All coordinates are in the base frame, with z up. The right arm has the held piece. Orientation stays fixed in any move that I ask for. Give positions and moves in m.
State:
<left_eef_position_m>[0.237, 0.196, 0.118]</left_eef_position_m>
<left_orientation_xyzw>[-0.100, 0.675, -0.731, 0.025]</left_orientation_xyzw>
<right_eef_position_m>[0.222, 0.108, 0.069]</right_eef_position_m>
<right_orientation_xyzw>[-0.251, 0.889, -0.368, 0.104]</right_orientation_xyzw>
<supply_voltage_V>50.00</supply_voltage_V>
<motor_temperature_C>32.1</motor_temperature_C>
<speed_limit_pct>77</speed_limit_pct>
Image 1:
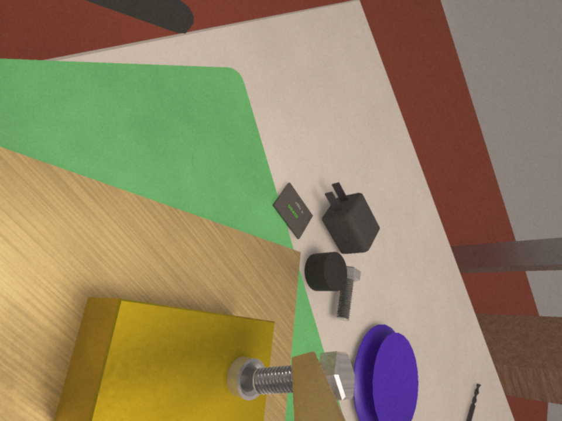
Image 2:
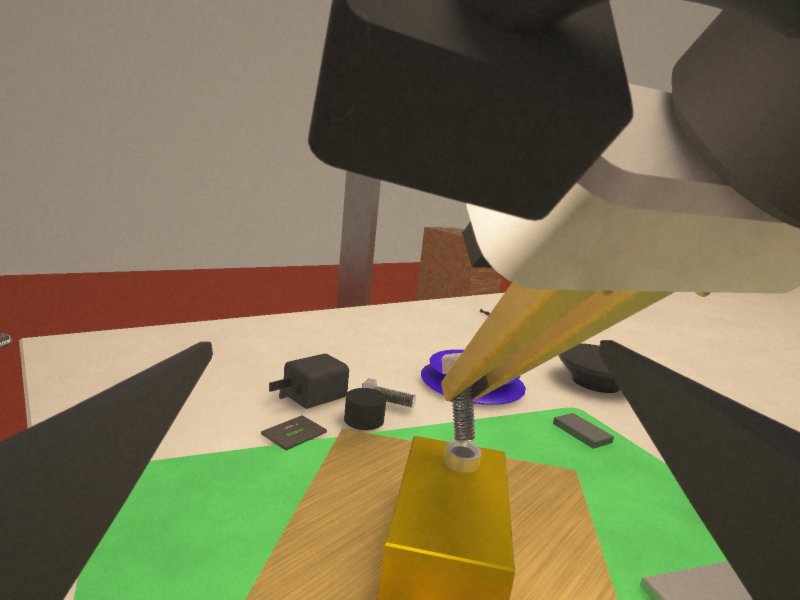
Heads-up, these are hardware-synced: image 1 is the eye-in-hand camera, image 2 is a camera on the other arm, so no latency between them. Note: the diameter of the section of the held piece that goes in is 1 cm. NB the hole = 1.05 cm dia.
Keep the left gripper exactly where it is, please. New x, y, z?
[0.237, 0.196, 0.118]

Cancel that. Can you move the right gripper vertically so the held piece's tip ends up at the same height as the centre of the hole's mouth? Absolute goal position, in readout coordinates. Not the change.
[0.222, 0.108, 0.063]
